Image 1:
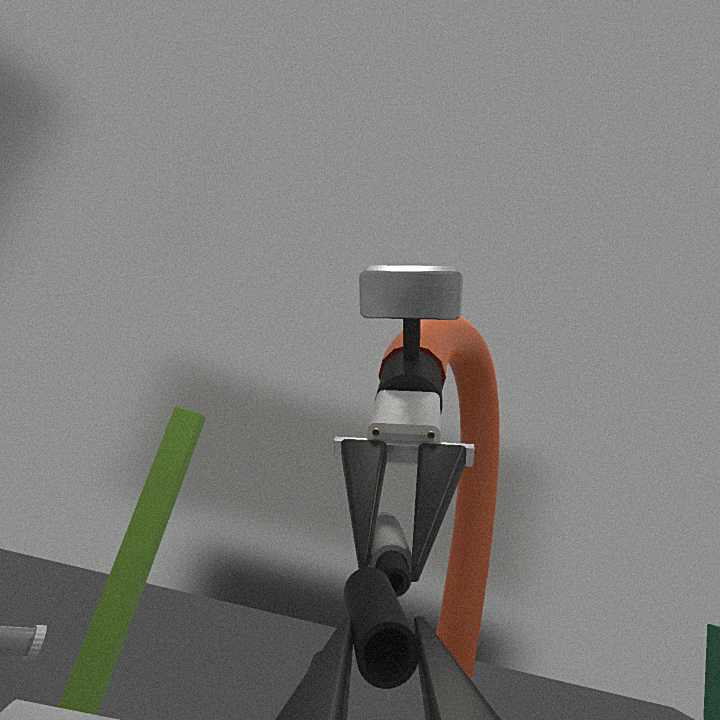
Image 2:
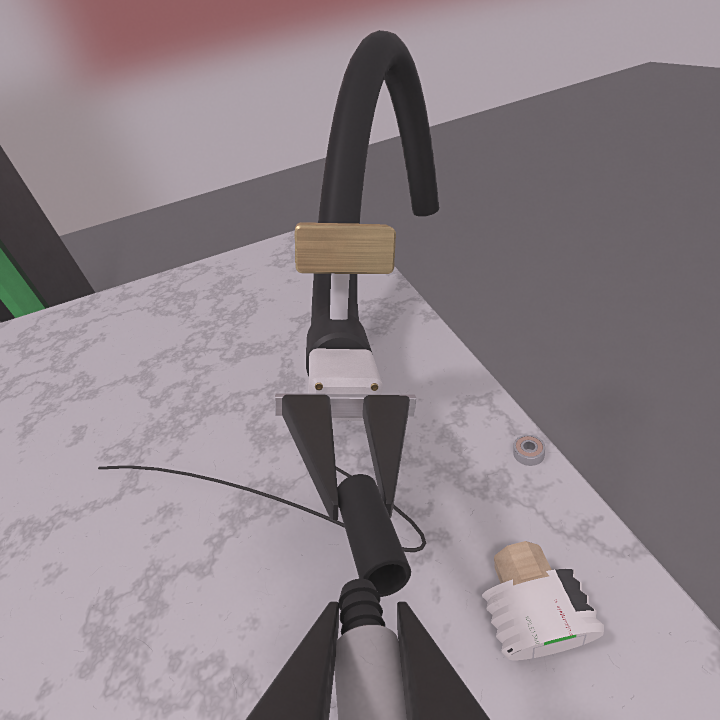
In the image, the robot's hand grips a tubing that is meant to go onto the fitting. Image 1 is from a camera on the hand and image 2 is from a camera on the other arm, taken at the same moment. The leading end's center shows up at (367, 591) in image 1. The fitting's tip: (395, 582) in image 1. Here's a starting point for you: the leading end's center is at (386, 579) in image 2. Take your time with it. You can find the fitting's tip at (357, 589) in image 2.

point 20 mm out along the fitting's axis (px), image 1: (399, 602)
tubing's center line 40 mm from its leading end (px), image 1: (384, 642)
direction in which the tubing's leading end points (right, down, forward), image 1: [-0.13, 0.09, 0.99]
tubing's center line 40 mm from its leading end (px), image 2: (360, 502)
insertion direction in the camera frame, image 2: [0.14, 0.46, -0.88]
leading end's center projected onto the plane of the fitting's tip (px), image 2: (389, 589)
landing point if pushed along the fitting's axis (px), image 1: (367, 587)
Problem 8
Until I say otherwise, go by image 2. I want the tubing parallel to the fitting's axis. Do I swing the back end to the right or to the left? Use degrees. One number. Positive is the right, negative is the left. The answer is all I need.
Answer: 6
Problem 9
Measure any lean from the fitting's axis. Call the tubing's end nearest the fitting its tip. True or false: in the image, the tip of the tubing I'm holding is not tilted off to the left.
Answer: True
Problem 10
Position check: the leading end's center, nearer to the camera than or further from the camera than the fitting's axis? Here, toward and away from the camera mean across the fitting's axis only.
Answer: further
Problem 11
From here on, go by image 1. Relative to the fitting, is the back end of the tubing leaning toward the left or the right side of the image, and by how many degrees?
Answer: Toward the right side, 6 degrees
